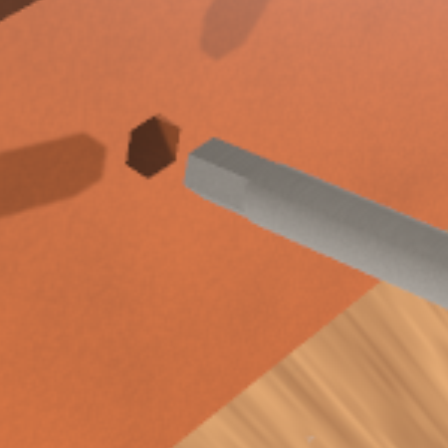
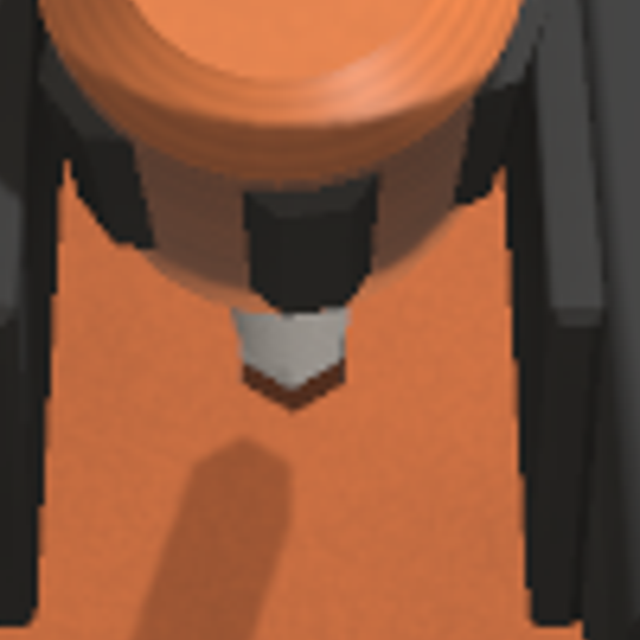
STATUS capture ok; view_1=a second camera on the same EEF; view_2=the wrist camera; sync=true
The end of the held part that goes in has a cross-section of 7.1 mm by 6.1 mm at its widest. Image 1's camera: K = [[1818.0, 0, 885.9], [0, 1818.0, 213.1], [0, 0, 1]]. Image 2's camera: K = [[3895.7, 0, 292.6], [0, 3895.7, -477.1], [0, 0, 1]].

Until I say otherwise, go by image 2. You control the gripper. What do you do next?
It's lined up and straight, so slide it straight in.
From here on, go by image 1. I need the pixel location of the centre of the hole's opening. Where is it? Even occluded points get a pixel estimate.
(153,146)
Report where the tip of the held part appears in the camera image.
(206,166)
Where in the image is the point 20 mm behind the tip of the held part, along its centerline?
(336,222)
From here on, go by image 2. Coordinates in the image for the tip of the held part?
(291,332)
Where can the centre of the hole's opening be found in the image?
(293,352)
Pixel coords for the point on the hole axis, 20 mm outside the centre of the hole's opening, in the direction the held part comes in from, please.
(294,307)
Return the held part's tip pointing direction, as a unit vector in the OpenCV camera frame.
[0.00, 0.33, 0.94]
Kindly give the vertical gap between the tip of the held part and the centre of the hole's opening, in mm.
8.4
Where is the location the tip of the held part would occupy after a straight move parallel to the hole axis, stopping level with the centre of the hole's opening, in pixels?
(291,350)
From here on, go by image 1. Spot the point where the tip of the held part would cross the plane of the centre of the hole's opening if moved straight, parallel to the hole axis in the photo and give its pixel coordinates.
(154,144)
